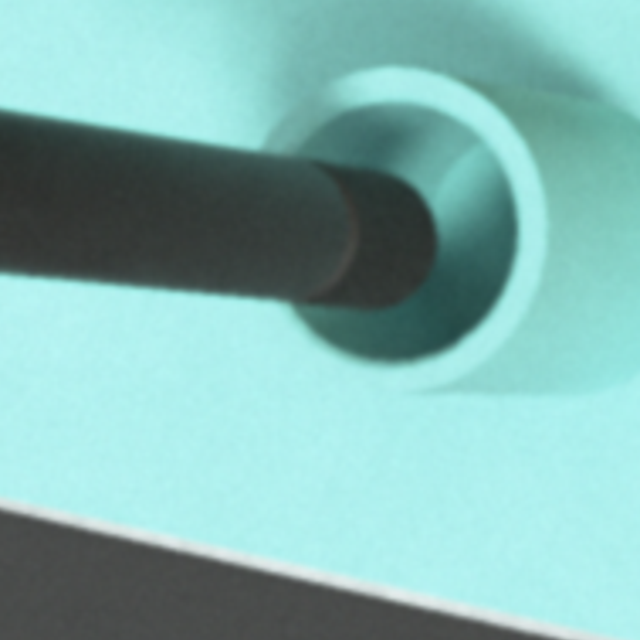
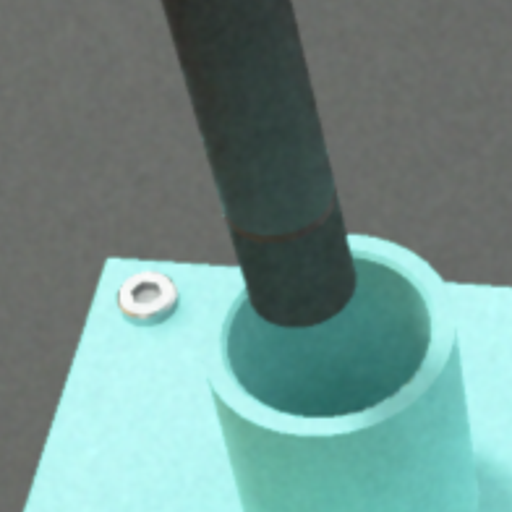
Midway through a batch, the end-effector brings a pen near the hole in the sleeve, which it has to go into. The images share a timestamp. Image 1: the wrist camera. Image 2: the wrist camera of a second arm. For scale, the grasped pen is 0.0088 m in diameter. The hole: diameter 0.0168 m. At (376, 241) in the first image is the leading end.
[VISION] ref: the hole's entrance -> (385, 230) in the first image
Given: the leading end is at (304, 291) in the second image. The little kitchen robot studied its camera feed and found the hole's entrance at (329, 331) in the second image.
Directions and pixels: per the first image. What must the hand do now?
It's lined up and straight, so push it straight in.

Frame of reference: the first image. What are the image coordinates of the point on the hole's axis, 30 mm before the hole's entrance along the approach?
(145, 207)

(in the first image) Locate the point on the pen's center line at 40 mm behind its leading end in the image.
(53, 198)

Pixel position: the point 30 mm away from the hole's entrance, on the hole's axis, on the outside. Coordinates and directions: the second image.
(281, 91)

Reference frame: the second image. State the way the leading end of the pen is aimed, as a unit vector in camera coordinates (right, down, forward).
[-0.03, 0.64, 0.77]

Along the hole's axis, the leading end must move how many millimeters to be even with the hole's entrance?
4 mm

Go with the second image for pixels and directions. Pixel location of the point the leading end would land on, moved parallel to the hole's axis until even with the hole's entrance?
(311, 324)

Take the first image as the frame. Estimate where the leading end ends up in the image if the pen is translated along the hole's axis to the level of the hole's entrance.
(408, 244)

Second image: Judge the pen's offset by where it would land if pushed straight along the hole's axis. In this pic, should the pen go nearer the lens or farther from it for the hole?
Nearer

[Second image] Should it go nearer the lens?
Yes
